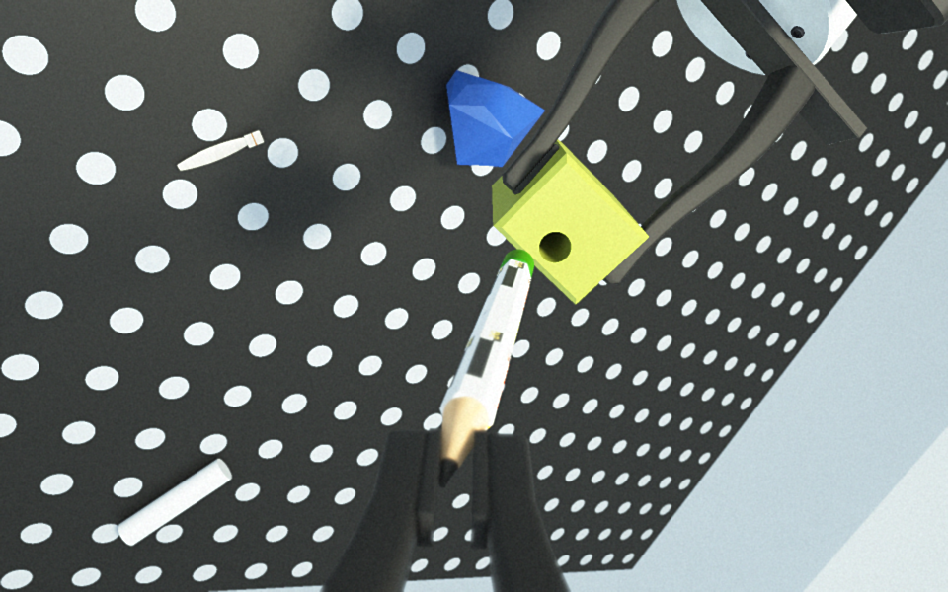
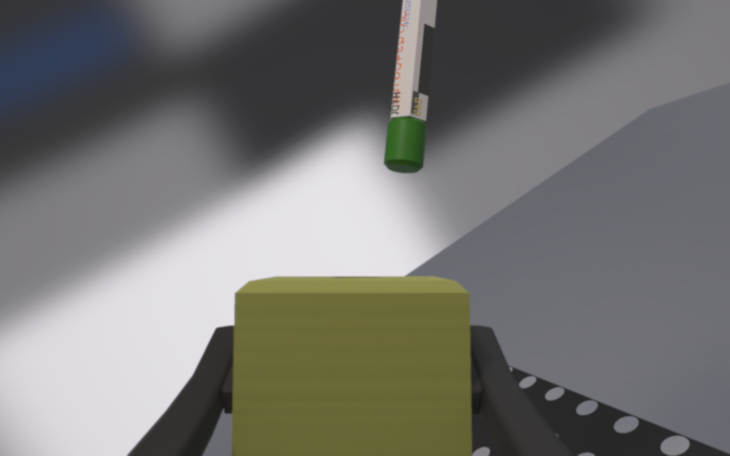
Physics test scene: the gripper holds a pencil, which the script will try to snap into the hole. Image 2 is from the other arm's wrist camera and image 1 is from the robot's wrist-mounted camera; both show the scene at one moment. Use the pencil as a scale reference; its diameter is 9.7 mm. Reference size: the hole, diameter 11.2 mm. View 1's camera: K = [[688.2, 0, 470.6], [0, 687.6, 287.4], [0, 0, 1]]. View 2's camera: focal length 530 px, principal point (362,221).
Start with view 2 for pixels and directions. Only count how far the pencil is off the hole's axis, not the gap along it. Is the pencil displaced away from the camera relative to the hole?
Yes
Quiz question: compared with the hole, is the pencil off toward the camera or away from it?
Away from it
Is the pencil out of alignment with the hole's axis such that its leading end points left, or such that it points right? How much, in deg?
6° left
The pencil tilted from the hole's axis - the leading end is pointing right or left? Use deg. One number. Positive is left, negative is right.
6
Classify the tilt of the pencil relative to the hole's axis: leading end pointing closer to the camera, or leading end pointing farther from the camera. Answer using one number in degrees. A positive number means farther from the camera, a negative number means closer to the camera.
-5
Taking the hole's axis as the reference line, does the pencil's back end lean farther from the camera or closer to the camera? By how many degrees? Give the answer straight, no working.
5° farther
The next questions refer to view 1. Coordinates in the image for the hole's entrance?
(555,247)
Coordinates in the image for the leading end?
(518,263)
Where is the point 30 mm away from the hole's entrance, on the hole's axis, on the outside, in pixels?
(564,273)
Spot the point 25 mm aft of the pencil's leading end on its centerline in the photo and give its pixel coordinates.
(510,288)
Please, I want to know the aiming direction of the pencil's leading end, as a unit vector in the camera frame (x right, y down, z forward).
[0.16, -0.31, 0.94]
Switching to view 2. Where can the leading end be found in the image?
(403,169)
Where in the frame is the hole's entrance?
(356,277)
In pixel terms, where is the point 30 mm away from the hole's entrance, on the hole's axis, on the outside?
(356,144)
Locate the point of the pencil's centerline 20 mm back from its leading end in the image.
(410,91)
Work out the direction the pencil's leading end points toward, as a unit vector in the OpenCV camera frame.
[-0.11, 0.98, -0.16]
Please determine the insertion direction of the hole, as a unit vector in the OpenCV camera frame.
[0.00, 1.00, -0.07]
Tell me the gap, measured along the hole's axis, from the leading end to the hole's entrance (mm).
26
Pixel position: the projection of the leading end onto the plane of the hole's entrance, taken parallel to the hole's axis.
(403,276)
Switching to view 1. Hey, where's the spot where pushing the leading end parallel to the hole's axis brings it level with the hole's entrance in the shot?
(515,241)
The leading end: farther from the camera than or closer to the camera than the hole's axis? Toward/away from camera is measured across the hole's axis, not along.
Closer
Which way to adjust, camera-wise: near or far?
Far.
